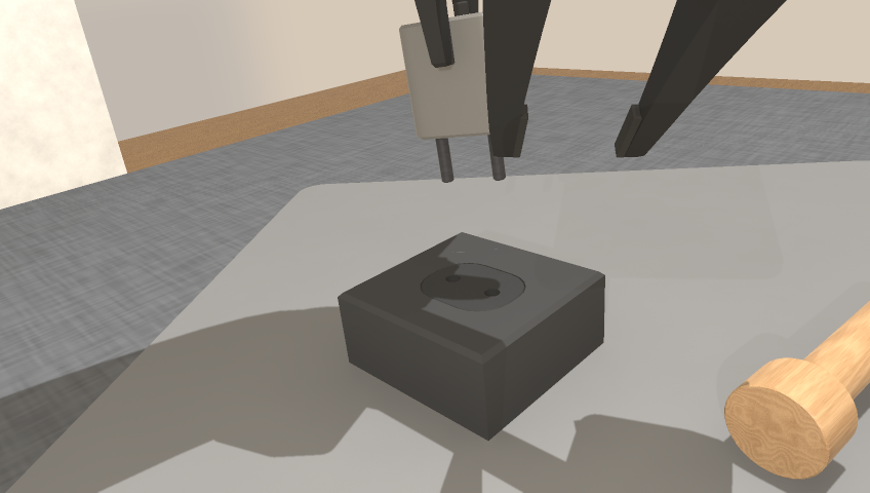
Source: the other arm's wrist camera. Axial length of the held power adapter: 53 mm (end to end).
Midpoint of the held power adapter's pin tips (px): [473, 180]
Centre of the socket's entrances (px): [472, 285]
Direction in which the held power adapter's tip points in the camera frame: [0.15, 0.93, 0.34]
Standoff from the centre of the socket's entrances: 39.2 mm
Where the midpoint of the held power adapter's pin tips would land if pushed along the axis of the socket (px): [480, 281]
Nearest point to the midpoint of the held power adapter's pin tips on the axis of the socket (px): [464, 183]
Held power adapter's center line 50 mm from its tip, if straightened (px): [462, 27]
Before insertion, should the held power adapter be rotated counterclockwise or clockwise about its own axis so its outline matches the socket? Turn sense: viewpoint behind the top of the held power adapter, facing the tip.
Clockwise
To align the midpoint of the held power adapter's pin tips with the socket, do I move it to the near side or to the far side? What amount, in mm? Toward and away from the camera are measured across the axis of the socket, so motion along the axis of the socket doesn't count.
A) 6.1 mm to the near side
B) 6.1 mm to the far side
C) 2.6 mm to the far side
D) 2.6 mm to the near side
D
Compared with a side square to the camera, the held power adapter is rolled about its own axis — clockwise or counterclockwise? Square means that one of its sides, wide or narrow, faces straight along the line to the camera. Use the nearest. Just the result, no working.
Clockwise
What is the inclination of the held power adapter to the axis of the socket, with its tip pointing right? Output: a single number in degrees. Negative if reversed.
4
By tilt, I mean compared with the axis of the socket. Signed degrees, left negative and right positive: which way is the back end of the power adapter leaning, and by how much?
-4°
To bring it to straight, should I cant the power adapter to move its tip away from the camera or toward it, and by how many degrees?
Tip away from the camera, 4°
